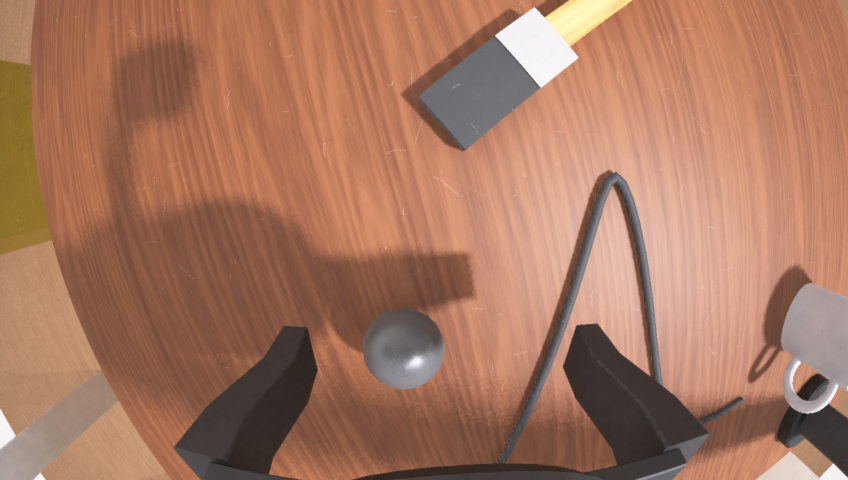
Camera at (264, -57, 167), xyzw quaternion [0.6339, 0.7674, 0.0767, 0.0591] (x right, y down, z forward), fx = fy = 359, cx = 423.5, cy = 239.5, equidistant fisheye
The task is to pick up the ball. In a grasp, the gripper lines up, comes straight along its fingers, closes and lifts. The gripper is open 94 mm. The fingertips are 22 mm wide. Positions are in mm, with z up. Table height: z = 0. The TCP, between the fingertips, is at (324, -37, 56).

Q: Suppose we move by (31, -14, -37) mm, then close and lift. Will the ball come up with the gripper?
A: Yes
